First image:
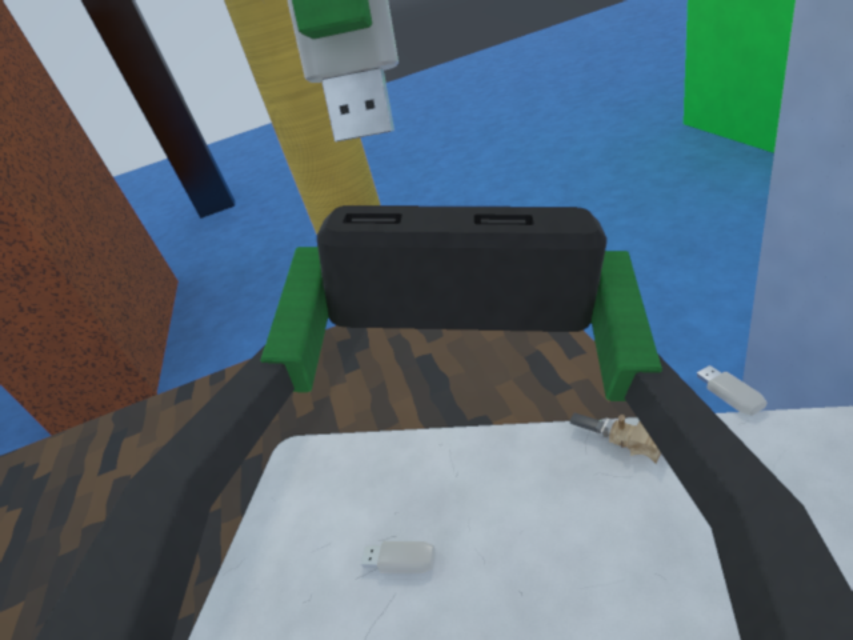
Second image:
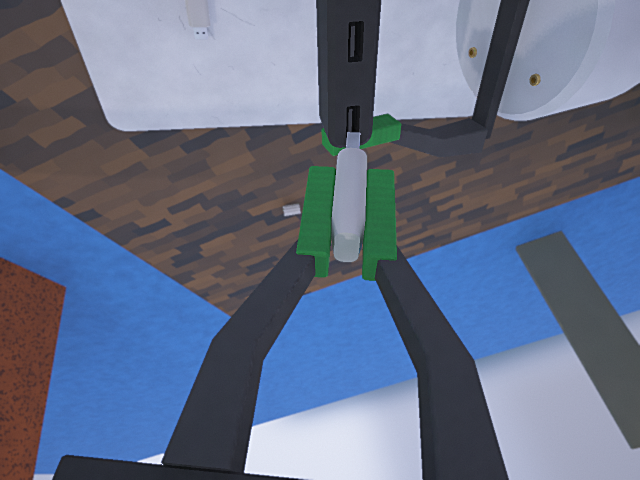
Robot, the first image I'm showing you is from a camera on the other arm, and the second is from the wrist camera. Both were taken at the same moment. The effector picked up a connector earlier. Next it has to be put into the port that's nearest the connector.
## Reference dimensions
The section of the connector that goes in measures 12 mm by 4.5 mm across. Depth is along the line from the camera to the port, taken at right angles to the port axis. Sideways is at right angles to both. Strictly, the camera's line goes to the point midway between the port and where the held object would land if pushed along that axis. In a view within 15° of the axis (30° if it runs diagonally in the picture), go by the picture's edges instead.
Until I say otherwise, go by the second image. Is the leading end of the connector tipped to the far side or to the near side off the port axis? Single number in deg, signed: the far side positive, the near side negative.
-2

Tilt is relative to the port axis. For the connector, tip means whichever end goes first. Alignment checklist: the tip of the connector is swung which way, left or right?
right

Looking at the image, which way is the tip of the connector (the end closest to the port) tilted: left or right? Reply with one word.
right
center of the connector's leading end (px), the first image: (365, 136)
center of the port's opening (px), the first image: (372, 218)
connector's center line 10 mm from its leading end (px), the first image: (354, 84)
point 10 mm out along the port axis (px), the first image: (368, 174)
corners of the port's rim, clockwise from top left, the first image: (346, 213), (402, 213), (400, 223), (341, 223)
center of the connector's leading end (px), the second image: (352, 145)
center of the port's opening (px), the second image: (352, 121)
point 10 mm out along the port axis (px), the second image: (359, 133)
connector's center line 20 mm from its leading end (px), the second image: (350, 185)
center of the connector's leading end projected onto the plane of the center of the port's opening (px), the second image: (342, 124)
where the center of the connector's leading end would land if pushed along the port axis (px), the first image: (371, 210)

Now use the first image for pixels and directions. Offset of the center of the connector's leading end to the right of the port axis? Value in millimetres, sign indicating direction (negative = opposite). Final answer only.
-0.1
